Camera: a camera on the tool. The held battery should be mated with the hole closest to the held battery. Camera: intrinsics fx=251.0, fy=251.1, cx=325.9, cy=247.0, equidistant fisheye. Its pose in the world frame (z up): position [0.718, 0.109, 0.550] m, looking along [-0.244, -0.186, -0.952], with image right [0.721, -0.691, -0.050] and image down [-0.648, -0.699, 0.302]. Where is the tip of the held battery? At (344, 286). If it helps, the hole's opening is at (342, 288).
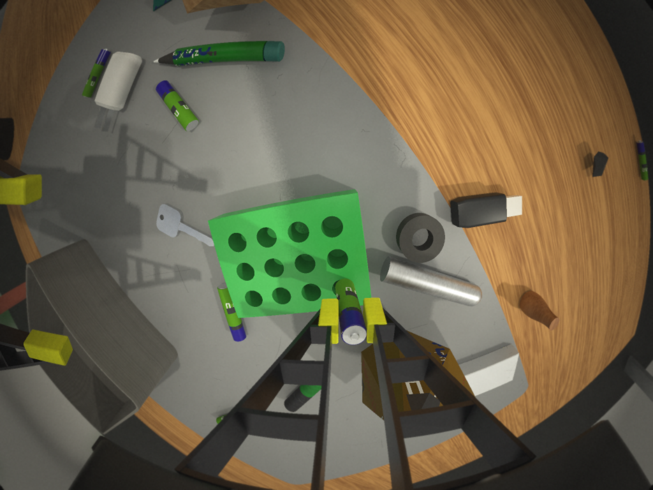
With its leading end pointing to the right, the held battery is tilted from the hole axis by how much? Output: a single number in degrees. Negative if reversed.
-4.2
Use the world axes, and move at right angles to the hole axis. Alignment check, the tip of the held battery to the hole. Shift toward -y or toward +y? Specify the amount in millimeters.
-y, 0.1 mm
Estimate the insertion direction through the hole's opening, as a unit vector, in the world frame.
[0.00, 0.00, -1.00]
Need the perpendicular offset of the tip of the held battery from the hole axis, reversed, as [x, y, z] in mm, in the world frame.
[-1.8, -0.1, 0.0]
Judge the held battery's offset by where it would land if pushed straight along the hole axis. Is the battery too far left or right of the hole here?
right
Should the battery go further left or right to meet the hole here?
left
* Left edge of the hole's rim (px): (332, 288)
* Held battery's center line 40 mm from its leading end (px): (353, 329)
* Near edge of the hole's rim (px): (342, 279)
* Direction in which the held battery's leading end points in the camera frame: [-0.02, -0.29, 0.96]
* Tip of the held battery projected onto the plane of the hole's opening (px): (344, 286)
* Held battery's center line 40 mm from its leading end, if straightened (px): (346, 330)
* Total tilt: 4.3°
